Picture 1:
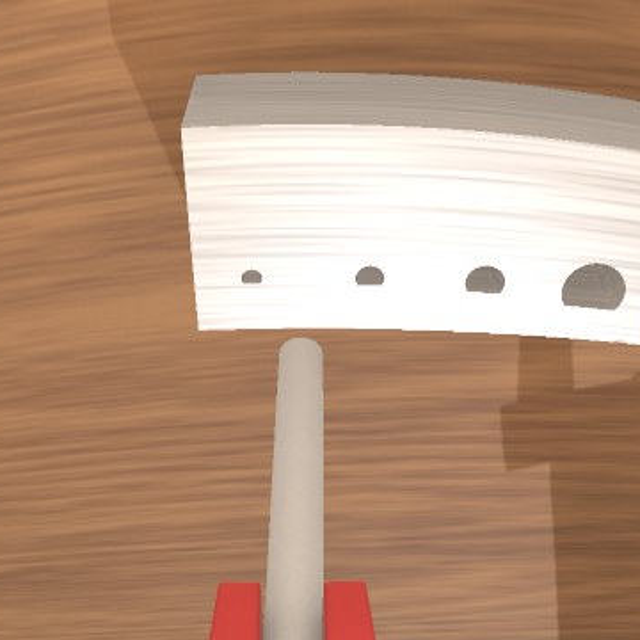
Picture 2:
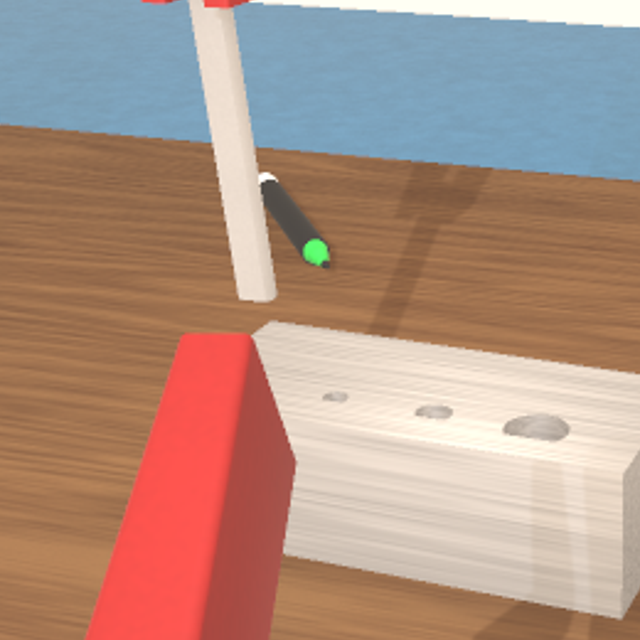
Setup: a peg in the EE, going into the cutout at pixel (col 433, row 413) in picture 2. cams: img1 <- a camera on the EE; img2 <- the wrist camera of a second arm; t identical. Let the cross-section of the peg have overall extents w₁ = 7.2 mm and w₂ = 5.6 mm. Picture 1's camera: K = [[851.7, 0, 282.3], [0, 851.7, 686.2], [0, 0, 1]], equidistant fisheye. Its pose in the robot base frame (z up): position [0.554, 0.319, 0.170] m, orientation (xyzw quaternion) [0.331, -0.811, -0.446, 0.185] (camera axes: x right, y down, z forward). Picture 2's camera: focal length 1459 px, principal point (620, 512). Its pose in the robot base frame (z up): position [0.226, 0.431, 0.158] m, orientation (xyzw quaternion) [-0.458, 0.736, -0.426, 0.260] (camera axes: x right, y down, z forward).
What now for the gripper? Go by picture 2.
Swing the peg's rear end 2° right, pivoting on its tip. Shift the peg 0.0313 m right and 0.0143 m to the near side. Then slide it straight in.
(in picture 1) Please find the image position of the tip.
(301, 354)
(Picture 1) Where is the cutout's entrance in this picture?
(485, 282)
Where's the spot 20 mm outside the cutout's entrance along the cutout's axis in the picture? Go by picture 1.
(506, 343)
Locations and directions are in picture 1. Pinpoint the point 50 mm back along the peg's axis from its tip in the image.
(294, 590)
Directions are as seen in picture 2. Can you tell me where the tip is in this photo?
(258, 296)
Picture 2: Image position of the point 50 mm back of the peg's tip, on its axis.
(214, 28)
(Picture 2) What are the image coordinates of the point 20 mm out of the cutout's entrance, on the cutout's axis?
(427, 317)
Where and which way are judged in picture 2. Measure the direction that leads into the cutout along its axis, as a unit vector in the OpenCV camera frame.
[-0.01, 0.86, 0.50]
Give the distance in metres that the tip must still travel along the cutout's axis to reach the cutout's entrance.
0.0207 m
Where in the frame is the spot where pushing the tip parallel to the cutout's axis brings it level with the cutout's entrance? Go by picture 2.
(270, 394)
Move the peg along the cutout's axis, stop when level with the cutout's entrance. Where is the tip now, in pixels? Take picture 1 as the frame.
(298, 291)
